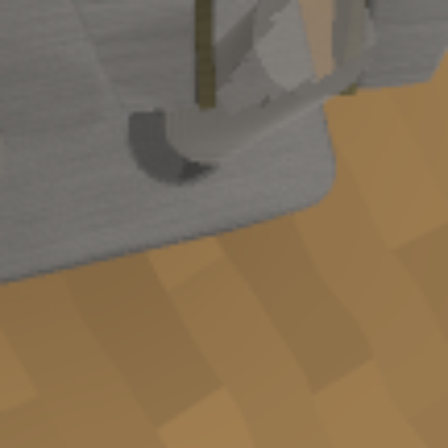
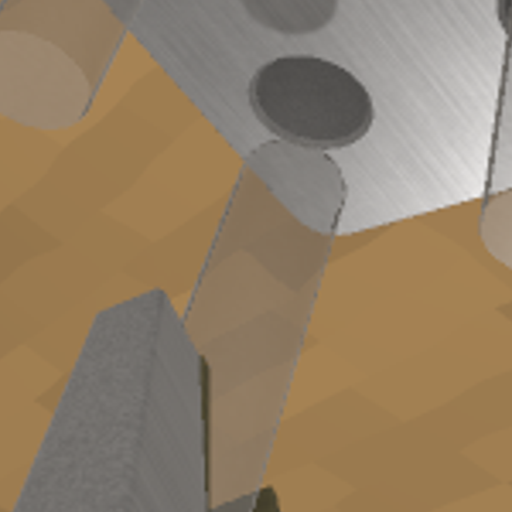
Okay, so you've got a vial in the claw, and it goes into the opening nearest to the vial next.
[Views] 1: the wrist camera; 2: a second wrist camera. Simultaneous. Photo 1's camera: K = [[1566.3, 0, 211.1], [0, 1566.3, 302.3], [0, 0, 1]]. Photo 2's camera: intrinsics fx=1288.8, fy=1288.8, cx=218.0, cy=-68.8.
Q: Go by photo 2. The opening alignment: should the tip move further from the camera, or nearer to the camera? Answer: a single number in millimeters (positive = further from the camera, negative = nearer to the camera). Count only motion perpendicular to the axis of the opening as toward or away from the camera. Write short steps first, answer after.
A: Photo 2: tip at (296, 175), opening at (310, 103)
Photo 1: tip at (205, 119), opening at (177, 130)
Let g be the gap along the axis, d the offset away from photo 2's camera, and s the offset to the right in photo 2
s ≈ 0.7 mm
In photo 2 it looks 6.9 mm out along the axis: 0.72 g + 0.69 d = 6.9
In photo 1 it looks 0.6 mm across the axis (down is positive): 0.92 d - 0.4 s = 0.6
Solving: g = 8.7 mm, d = 1.0 mm
Answer: -1.0
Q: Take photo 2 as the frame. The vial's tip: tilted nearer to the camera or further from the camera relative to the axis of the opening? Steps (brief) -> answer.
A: Tip at (296, 175)
20 mm back along its center line: (238, 342)
If it were straight, that would be at (243, 350)
The difference has a component of 5.6 px nearer to the camera
At about 6.85 px/mm, that's 5.6 / 6.85 = 0.8 mm
Its back end leans asin(0.8 / 20) = 2° that way, so its tip points further from the camera
Answer: further
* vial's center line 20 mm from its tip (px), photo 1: (244, 89)
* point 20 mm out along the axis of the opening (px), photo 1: (220, 103)
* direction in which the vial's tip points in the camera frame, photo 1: [-0.20, 0.03, 0.98]
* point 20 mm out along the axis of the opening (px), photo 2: (262, 259)
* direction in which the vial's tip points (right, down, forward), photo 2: [0.29, -0.55, 0.78]
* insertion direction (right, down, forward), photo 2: [0.27, -0.59, 0.76]
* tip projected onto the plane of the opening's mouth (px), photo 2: (315, 112)
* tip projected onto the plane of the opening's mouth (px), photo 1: (187, 130)
